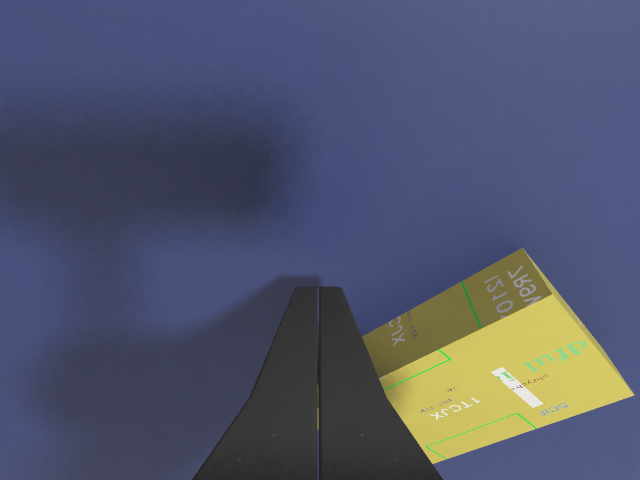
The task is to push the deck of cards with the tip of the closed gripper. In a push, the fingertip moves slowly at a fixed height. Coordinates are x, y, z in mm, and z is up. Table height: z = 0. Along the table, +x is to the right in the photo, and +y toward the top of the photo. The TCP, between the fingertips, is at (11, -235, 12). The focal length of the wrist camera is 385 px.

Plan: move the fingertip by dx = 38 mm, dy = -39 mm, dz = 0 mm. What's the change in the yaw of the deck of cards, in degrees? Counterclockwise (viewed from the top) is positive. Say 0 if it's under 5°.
0
